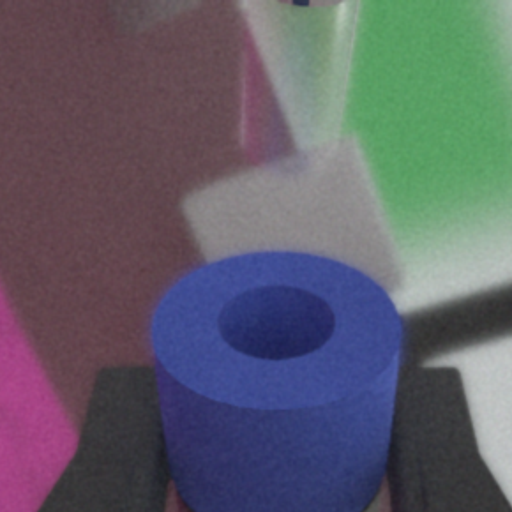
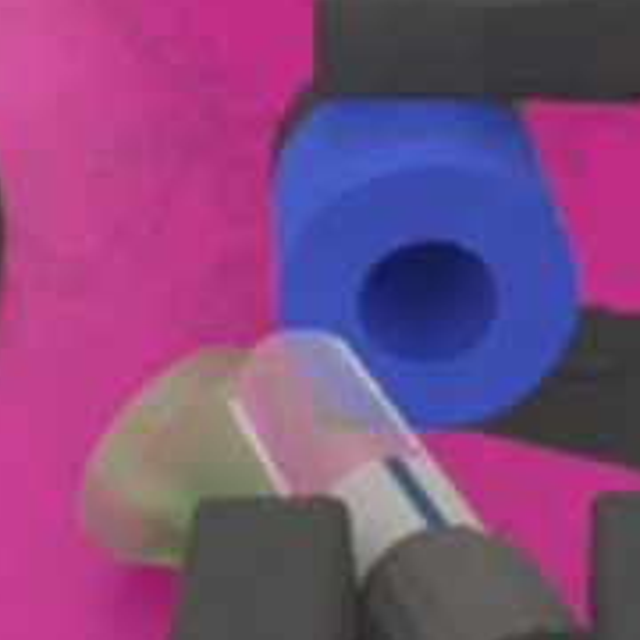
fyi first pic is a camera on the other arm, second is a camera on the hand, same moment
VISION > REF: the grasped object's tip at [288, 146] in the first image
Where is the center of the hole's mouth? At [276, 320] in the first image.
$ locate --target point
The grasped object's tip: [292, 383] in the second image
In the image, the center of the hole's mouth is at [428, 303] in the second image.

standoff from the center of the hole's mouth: 1.31 cm
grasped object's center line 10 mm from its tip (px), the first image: [296, 68]
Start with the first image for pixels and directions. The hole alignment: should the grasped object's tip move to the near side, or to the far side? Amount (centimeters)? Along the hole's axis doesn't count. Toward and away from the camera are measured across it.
1.14 cm to the near side
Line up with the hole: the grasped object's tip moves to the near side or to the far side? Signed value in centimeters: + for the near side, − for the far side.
1.14
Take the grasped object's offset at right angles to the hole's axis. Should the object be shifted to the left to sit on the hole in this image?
Yes
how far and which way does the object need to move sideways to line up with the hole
1.2 mm left
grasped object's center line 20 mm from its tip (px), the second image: [384, 522]
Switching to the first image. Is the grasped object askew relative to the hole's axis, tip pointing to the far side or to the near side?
far side
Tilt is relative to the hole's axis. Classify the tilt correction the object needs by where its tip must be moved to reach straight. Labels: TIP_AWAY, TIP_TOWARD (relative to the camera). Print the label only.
TIP_TOWARD
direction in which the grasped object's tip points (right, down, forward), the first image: [-0.08, 0.48, 0.87]
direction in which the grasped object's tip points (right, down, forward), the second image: [-0.40, -0.55, 0.73]
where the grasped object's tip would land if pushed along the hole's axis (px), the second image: [287, 296]
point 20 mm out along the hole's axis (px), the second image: [456, 441]
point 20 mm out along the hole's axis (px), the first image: [275, 137]
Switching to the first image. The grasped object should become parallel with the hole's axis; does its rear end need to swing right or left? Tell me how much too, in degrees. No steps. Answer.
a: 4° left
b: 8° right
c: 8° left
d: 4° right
a
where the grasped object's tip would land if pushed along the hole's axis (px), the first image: [288, 254]
